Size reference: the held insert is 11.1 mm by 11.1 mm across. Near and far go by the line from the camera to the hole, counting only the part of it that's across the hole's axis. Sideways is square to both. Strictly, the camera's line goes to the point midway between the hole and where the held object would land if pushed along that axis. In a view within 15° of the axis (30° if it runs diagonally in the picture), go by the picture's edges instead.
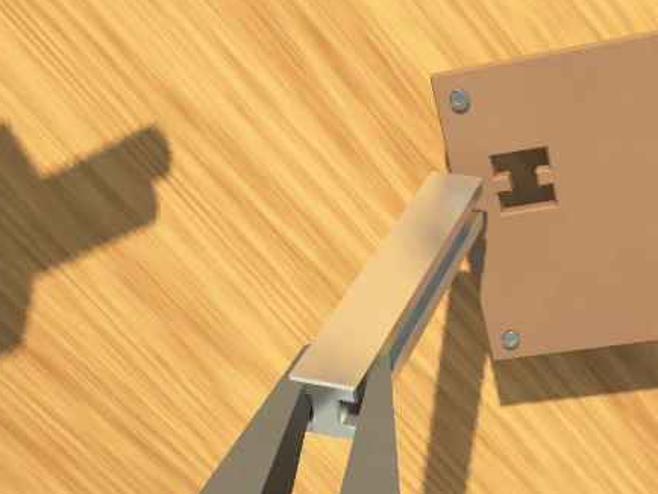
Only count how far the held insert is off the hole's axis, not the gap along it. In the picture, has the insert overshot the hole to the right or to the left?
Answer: It has overshot to the left.
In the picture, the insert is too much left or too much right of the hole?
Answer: Too much left
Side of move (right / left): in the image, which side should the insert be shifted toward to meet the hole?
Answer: Right
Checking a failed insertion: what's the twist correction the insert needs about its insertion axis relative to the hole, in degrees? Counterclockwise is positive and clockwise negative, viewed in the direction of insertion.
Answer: 15°
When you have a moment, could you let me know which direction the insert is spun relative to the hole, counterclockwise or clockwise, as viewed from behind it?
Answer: Clockwise
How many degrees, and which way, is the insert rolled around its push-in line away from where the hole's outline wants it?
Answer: 15° clockwise.
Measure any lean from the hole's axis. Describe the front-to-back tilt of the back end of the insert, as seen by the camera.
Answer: Leaning away from the camera
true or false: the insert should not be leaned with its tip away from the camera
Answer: false
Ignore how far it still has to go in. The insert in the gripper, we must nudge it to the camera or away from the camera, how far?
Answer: To the camera, 8.3 mm.
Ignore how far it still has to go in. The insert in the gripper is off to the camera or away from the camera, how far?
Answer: Away from the camera, 8.3 mm.
